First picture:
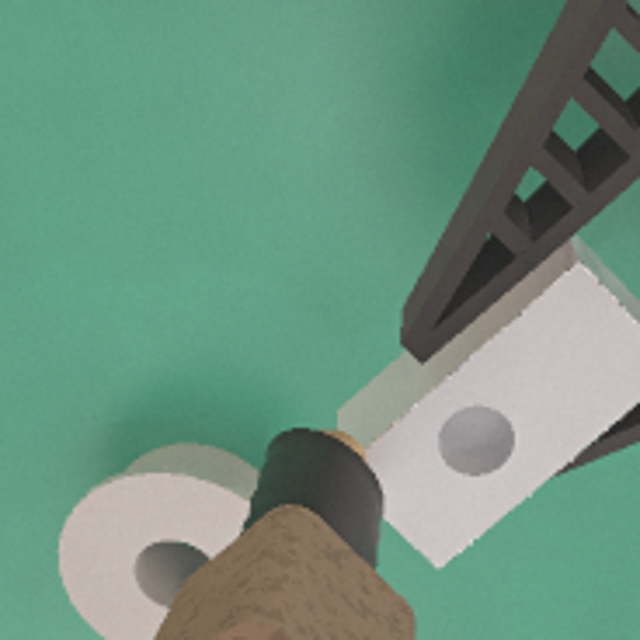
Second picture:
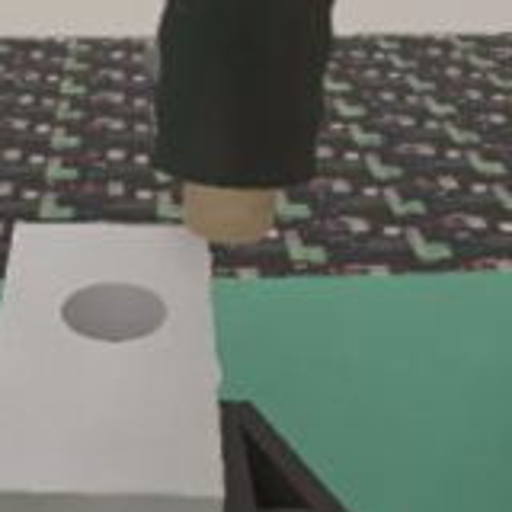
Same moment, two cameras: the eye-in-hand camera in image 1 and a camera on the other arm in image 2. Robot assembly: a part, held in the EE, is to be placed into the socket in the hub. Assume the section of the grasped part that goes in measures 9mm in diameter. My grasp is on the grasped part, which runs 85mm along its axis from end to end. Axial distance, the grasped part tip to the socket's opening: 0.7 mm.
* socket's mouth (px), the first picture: (476, 441)
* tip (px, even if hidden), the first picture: (330, 461)
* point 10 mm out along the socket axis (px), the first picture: (482, 477)
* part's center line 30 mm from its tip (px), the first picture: (302, 583)
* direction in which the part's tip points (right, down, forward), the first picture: [0.15, -0.29, 0.95]
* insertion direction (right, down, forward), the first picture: [0.07, -0.29, 0.95]
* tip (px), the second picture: (227, 223)
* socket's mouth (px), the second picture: (114, 311)
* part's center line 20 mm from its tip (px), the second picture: (246, 30)
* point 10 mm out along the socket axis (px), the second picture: (114, 214)
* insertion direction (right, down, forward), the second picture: [0.00, 0.94, 0.35]
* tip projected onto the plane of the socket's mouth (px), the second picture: (227, 230)
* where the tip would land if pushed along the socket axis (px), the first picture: (330, 458)
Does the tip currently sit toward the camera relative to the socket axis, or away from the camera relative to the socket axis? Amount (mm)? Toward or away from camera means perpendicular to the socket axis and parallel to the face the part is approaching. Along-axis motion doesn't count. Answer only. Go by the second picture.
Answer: away, 14.7 mm
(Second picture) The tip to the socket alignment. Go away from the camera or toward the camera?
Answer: toward
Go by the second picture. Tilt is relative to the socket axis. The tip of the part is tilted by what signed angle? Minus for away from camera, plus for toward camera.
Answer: +3°
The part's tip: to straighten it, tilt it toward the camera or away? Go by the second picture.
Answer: Away, by 3°.
